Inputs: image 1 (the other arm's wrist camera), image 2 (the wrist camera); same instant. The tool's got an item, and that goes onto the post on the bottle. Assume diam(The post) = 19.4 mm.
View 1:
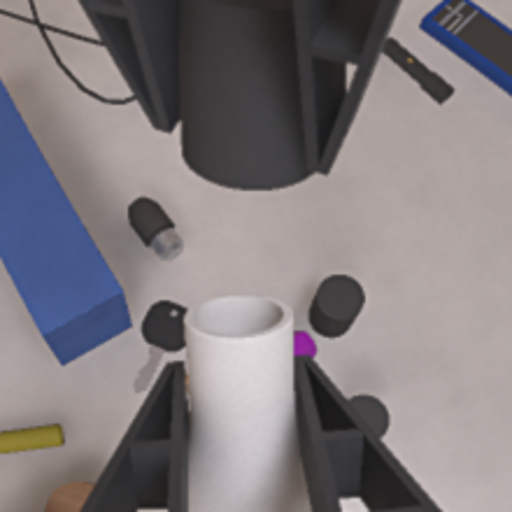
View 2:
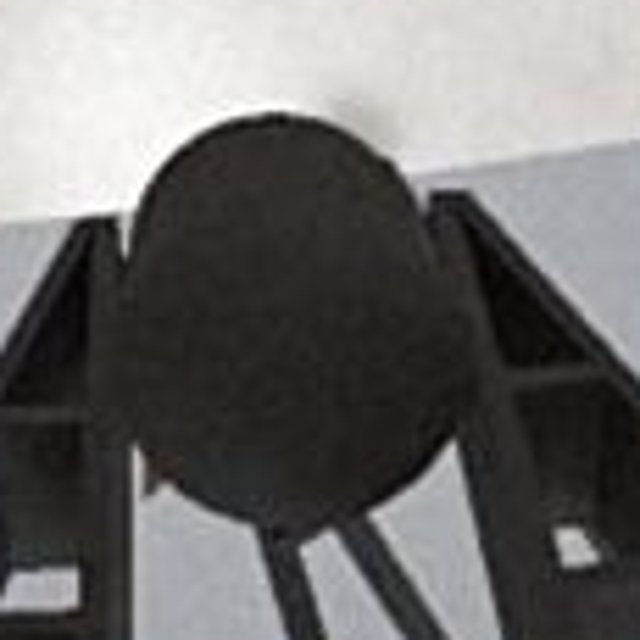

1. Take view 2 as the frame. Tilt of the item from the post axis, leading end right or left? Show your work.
Leading end at (273, 252)
30 mm back along its center line: (293, 362)
If it were straight, that would be at (205, 245)
The difference has a component of 84.1 px right
At about 14.19 px/mm, that's 84.1 / 14.19 = 5.9 mm
Its rear end leans asin(5.9 / 30) = 11° that way, so its leading end points left
So: Left

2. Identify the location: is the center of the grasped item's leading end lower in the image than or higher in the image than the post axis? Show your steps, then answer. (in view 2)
Leading end at (273, 252), post at (324, 334)
Gap along the axis ≈ 27.8 mm
Pushed straight on, it lands at (316, 256)
Its miss has a component of 78.7 px up in the image
Scale that way ≈ 9.66 px/mm
Offset = 78.7 / 9.66 = 8.1 mm
So: Higher

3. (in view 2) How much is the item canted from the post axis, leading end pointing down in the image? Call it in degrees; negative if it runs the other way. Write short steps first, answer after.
Leading end at (273, 252)
30 mm back along its center line: (293, 362)
If it were straight, that would be at (205, 245)
The difference has a component of 116.4 px down in the image
At about 14.15 px/mm, that's 116.4 / 14.15 = 8.2 mm
Its rear end leans asin(8.2 / 30) = 16° that way, so its leading end points up in the image
So: -16
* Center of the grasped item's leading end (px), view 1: (252, 150)
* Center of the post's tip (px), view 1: (238, 314)
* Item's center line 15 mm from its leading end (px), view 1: (255, 73)
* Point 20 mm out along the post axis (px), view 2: (295, 342)
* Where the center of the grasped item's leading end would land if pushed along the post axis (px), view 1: (256, 296)
